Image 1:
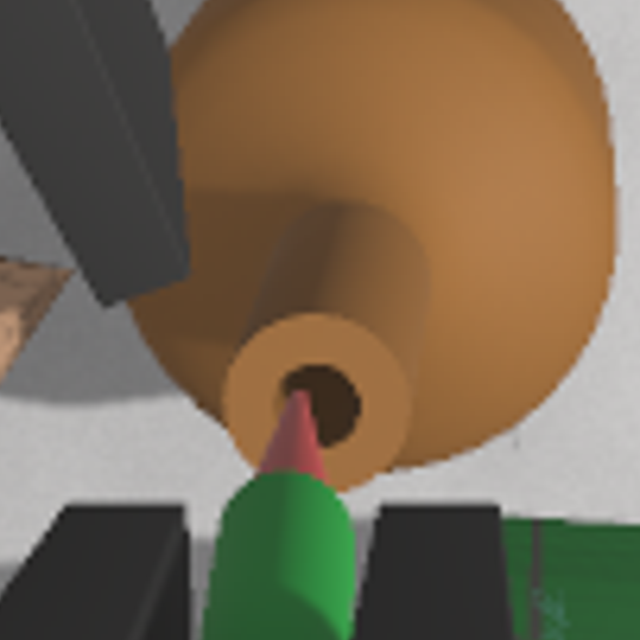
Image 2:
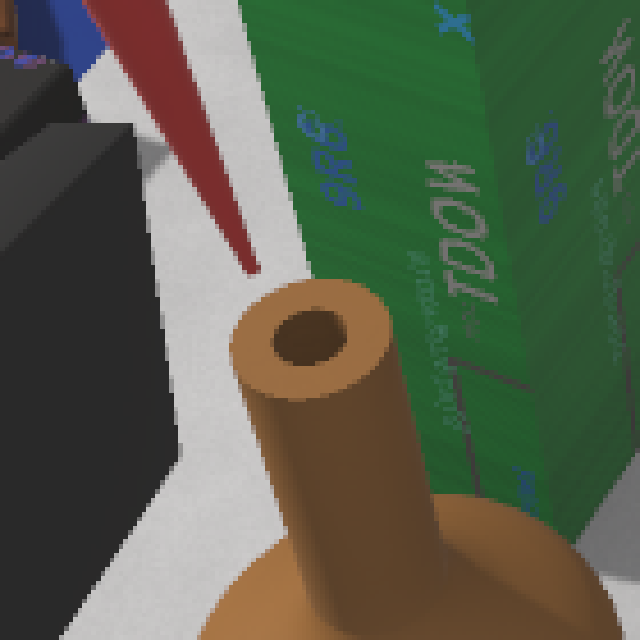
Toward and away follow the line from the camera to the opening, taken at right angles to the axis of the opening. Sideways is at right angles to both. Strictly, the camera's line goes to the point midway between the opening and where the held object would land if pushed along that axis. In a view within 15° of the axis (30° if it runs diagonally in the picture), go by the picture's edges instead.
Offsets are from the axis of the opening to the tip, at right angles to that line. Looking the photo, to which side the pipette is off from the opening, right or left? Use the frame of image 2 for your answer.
Left
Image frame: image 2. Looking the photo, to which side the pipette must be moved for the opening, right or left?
Right
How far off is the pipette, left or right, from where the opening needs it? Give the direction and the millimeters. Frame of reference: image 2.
2.7 mm left
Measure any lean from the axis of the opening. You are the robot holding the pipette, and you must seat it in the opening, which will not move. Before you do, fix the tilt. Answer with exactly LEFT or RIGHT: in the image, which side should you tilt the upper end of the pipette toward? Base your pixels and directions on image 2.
RIGHT
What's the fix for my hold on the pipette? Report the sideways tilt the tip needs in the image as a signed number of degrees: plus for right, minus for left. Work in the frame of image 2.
-6°
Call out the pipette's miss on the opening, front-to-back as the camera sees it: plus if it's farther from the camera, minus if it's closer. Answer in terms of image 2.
-3.1 mm
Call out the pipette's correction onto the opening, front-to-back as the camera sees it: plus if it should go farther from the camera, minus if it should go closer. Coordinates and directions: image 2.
+3.1 mm
